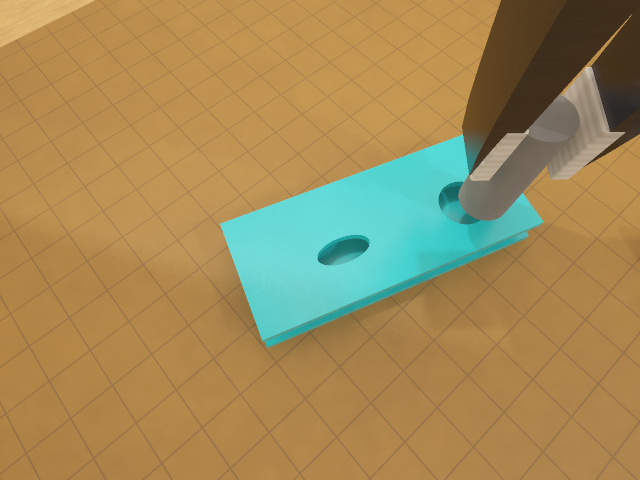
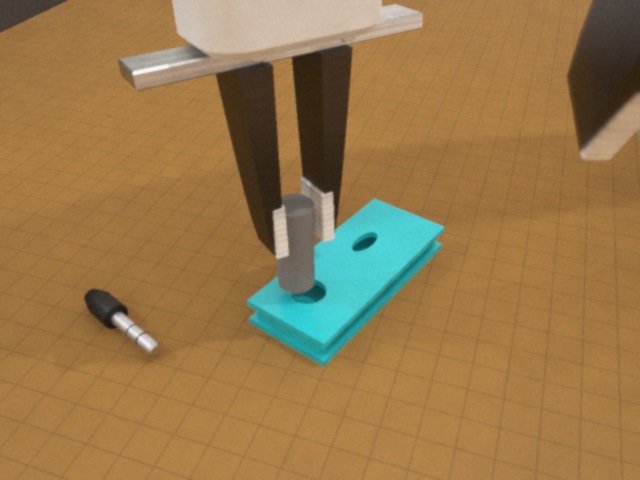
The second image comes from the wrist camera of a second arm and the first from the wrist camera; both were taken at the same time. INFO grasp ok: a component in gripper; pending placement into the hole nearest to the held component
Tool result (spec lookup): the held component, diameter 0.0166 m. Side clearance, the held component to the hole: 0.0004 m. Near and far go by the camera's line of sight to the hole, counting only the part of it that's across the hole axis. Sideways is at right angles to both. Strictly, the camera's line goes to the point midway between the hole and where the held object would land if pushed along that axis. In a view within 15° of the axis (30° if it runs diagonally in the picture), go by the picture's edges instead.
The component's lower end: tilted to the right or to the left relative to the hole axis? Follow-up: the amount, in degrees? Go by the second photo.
0.1° right
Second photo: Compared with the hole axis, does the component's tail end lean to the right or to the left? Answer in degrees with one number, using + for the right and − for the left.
-0.1
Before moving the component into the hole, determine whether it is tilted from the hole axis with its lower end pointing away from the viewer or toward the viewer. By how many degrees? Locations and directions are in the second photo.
0.2° toward
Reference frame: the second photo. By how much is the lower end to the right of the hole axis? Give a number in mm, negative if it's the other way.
-5.0
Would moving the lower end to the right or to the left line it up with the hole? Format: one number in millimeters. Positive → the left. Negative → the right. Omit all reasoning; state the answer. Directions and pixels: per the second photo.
-5.0
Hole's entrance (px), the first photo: [463, 202]
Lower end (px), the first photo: [483, 198]
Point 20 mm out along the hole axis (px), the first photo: [483, 170]
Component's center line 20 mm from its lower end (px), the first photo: [508, 164]
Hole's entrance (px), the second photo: [307, 290]
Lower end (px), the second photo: [296, 281]
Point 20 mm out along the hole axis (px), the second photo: [307, 257]
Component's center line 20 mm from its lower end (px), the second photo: [295, 246]
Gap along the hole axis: 6.3 mm
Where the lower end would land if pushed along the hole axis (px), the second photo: [296, 291]
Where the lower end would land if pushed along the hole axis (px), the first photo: [476, 207]
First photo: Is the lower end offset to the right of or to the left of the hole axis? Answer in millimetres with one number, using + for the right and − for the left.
4.9
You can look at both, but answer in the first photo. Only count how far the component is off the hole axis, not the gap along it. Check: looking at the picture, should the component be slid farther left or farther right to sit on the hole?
Farther left
